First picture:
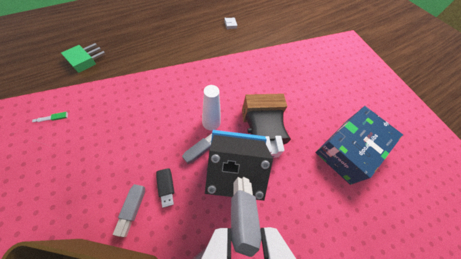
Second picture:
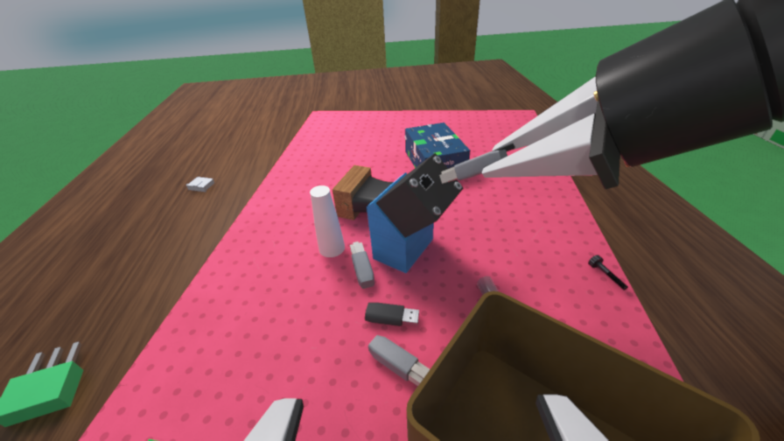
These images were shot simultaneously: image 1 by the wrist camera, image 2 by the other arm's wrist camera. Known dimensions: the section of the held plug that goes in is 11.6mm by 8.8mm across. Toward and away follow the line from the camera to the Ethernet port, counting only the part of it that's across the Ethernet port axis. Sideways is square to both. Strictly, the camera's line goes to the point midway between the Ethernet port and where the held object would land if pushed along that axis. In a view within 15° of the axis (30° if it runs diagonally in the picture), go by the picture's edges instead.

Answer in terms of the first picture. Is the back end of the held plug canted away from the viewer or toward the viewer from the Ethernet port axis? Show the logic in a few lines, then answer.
If it were straight, the held plug would be seen about 31° from end-on
It's seen about 42° from end-on
Its back end leans 42 - 31 = 11° away from the viewer, so its leading end points toward the viewer
Answer: Away
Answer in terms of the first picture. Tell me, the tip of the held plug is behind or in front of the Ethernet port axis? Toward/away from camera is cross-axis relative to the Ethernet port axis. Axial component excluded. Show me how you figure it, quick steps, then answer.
The first picture: leading end at (242, 182), Ethernet port at (230, 168)
The second picture: leading end at (445, 178), Ethernet port at (426, 182)
Let g be the gap along the axis, d the offset away from the first picture's camera, and s the offset to the right in the first picture
s ≈ 8.3 mm
In the first picture it looks 10.9 mm out along the axis: 0.46 g + 0.89 d - 0.05 s = 10.9
In the second picture it looks 13.3 mm out along the axis: 0.75 g + 0.21 d + 0.62 s = 13.3
Solving: g = 8.5 mm, d = 8.3 mm
Answer: Behind
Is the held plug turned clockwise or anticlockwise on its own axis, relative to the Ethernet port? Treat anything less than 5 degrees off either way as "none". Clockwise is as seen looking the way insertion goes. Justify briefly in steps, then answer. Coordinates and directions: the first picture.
Across its leading end, its midline runs from (235, 179) to (248, 185)
Matched to the Ethernet port, that would run from (234, 182) to (249, 183)
So it's rolled about 22° clockwise
Answer: Clockwise
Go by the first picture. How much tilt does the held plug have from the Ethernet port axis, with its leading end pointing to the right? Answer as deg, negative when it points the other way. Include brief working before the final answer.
Leading end at (242, 182)
50 mm back along its center line: (247, 249)
If it were straight, that would be at (247, 236)
The difference has a component of 1.1 px to the left
At about 1.94 px/mm, that's 1.1 / 1.94 = 0.6 mm
Its back end leans asin(0.6 / 50) = 1° that way, so its leading end points to the right
Answer: 1
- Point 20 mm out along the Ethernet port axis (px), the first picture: (230, 181)
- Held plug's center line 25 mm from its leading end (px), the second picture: (472, 168)
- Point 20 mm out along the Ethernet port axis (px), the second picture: (444, 170)
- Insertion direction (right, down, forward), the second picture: [-0.55, 0.34, 0.76]
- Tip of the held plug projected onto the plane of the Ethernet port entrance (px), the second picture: (437, 183)
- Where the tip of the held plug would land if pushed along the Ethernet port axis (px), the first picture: (241, 177)
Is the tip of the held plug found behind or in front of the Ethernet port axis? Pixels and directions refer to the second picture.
Behind
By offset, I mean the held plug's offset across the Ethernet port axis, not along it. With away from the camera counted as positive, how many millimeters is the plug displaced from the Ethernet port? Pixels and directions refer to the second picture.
10.6 mm
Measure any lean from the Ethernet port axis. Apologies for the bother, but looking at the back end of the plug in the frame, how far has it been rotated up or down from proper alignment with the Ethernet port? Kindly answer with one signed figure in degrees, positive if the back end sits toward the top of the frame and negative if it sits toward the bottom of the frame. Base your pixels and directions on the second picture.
-10°
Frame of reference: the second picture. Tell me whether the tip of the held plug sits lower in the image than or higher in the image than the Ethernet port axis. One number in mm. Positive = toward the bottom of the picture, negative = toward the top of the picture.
5.2
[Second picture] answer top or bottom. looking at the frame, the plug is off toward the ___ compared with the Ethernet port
bottom
